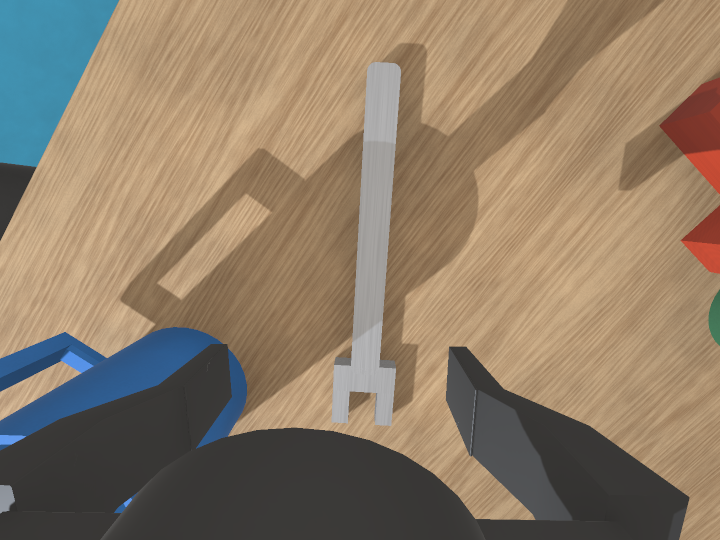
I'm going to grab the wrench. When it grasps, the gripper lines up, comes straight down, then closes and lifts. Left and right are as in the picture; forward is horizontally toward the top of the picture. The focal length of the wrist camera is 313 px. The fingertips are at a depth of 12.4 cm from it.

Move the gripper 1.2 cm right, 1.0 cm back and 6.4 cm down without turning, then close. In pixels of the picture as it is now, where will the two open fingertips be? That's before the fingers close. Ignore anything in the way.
(296, 332) and (439, 334)

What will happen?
It's held firmly, and lifts cleanly.

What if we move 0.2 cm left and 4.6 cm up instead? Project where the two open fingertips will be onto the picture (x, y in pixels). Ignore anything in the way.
(144, 462) and (484, 467)

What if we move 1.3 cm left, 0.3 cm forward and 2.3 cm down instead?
(222, 338) and (406, 340)
